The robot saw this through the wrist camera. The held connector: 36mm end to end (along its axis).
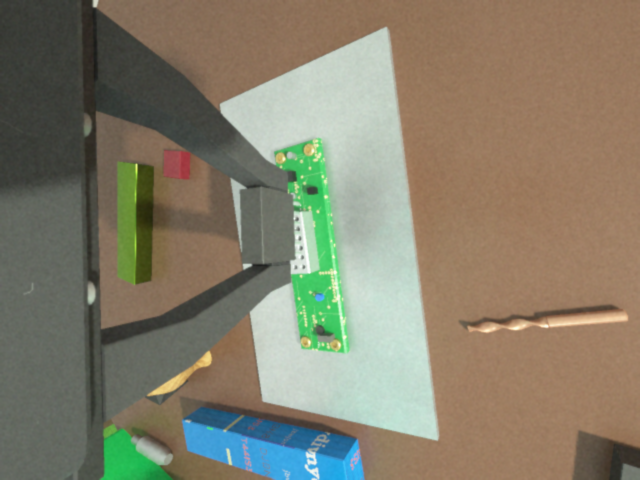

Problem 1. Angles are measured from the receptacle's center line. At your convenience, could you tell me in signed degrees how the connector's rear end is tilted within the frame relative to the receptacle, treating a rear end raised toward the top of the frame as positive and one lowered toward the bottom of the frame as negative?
+5°

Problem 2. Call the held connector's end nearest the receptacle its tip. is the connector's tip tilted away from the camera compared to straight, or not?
yes

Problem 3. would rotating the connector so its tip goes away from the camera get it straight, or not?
no

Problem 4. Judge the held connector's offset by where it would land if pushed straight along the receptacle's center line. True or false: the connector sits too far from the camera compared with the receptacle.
False

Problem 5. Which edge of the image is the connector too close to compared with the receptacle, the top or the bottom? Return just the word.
top

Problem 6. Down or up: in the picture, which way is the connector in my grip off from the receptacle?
up

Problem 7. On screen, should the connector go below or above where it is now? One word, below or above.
below

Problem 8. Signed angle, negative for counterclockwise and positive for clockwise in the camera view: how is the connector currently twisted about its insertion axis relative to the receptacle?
3°

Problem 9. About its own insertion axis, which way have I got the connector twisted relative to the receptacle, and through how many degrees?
Clockwise, through 3 degrees.

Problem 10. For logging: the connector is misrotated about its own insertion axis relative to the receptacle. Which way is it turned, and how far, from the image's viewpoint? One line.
clockwise 3 degrees
